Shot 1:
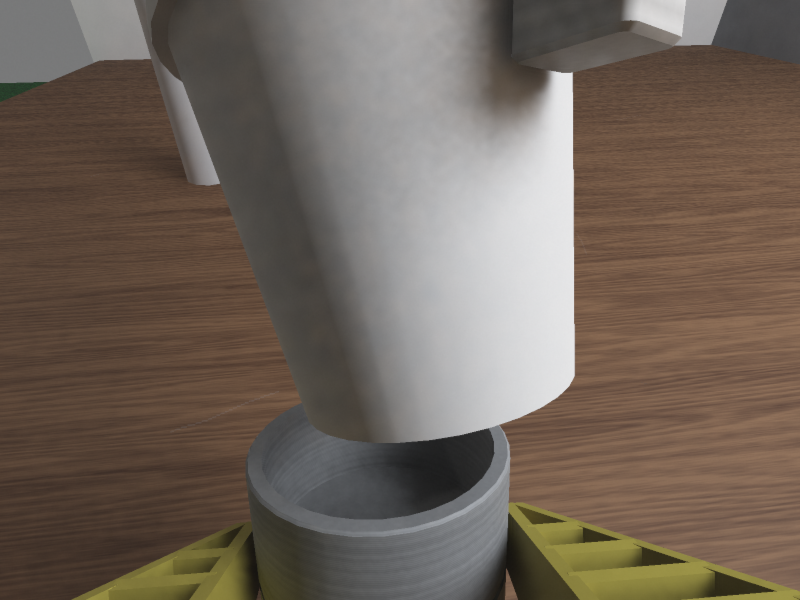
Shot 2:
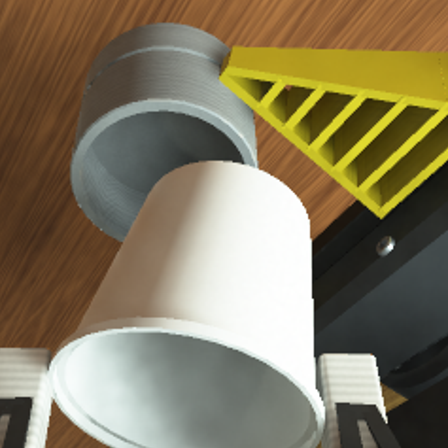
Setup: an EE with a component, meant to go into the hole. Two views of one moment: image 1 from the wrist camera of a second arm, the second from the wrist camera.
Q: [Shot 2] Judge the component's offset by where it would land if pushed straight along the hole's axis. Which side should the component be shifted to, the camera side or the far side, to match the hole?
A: The far side, 0.9 mm.
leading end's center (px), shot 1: [436, 379]
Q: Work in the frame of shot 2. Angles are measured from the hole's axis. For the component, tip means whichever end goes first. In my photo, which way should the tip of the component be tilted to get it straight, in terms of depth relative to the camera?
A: Away from the camera
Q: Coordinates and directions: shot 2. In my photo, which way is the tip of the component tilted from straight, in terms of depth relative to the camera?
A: Toward the camera
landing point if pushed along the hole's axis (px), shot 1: [437, 476]
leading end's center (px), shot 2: [226, 227]
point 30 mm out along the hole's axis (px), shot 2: [159, 280]
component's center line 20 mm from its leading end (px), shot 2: [209, 299]
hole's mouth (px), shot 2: [164, 184]
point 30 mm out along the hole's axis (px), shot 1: [371, 260]
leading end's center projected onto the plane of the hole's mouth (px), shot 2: [224, 182]
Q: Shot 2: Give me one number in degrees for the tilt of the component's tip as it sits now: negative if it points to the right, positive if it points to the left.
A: -11°
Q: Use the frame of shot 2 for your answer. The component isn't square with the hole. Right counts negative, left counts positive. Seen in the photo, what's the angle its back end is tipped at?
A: 11°
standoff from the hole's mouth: 15.0 mm
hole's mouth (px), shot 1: [378, 438]
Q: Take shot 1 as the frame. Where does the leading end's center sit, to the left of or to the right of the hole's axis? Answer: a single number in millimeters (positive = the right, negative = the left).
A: 8.8
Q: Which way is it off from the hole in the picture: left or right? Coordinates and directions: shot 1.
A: Right
